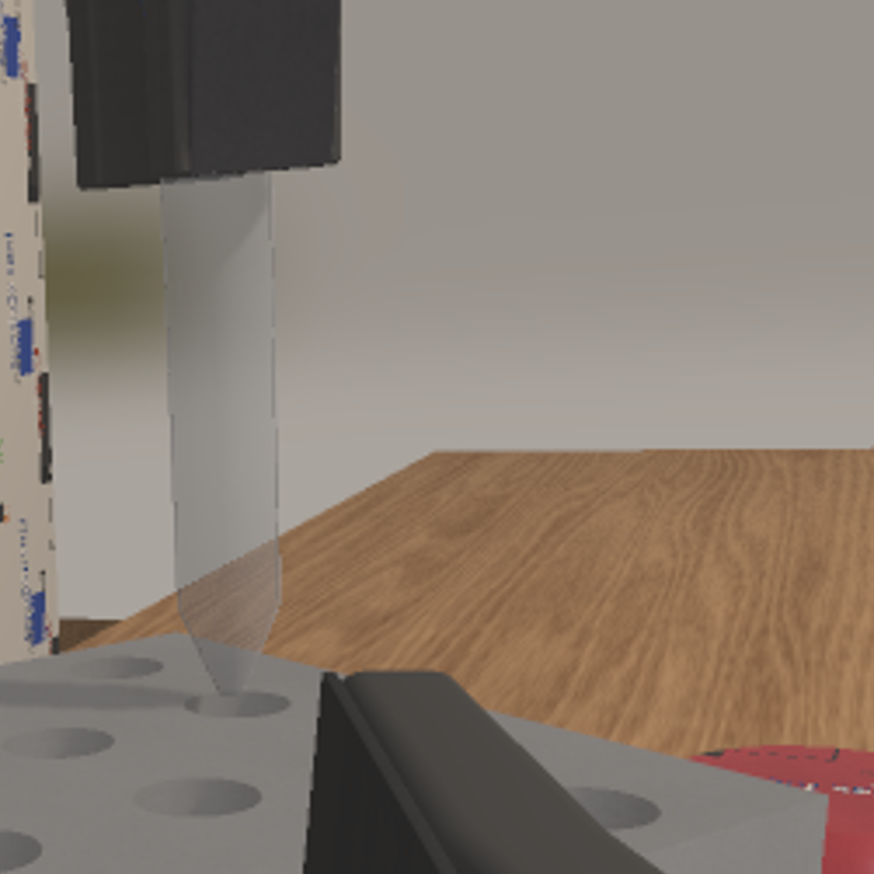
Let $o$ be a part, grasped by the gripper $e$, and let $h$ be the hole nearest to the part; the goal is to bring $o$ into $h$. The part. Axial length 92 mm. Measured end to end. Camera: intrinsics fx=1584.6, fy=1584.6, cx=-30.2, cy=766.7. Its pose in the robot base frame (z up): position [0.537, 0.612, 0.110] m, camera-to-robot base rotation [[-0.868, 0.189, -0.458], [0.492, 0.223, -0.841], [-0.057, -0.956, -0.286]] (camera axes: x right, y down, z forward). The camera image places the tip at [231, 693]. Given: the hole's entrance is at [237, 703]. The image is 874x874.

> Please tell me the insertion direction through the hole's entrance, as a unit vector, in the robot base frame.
[0.00, 0.00, -1.00]

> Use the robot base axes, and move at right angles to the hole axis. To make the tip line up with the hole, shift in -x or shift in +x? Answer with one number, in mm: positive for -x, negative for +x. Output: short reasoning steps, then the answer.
Move right ≈ 0.8 mm, along [-0.78, 0.62, 0.00]
Move away from the camera ≈ -1.3 mm, along [-0.62, -0.78, 0.00]
x: 0.8 × -0.78 + -1.3 × -0.62 = 0.2 mm
=> -0.2

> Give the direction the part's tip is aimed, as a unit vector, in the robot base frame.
[-0.04, -0.02, -1.00]

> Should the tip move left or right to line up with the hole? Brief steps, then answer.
Tip at [231, 693], hole at [237, 703]
Gap along the axis ≈ 1.1 mm
Pushed straight in, it lands at [231, 701]
Its miss has a component of 6.4 px left
Scale that way ≈ 7.61 px/mm
Offset = 6.4 / 7.61 = 0.8 mm
=> right

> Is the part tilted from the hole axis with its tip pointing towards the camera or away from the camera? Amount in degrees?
away, 2°

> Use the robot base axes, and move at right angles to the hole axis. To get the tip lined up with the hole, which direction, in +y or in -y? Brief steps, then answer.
Move right ≈ 0.8 mm, along [-0.78, 0.62, 0.00]
Move away from the camera ≈ -1.3 mm, along [-0.62, -0.78, 0.00]
y: 0.8 × 0.62 + -1.3 × -0.78 = 1.5 mm
=> +y

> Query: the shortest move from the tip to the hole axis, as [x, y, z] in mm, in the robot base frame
[0.2, 1.6, 0.0]
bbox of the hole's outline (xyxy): [184, 690, 291, 717]
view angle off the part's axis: 74°
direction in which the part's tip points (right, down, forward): [0.08, 0.95, 0.32]
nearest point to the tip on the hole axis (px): [237, 695]
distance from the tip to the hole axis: 1.6 mm
